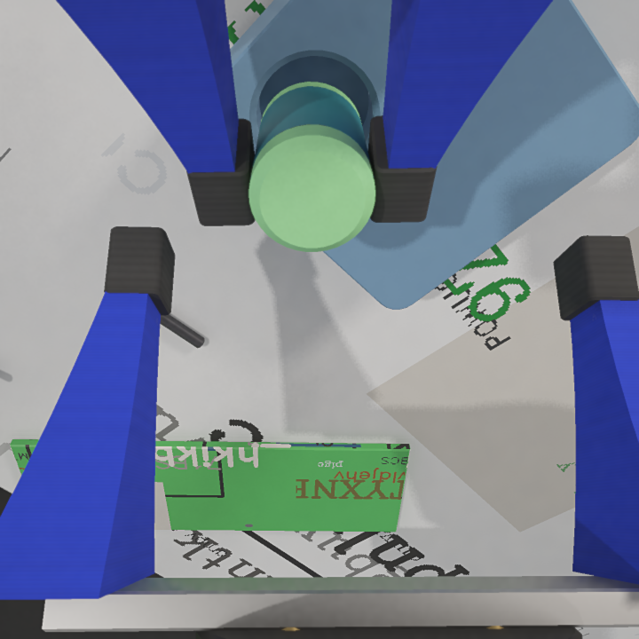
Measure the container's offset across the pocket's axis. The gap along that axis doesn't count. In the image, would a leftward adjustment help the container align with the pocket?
No

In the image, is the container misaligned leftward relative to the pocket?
Yes
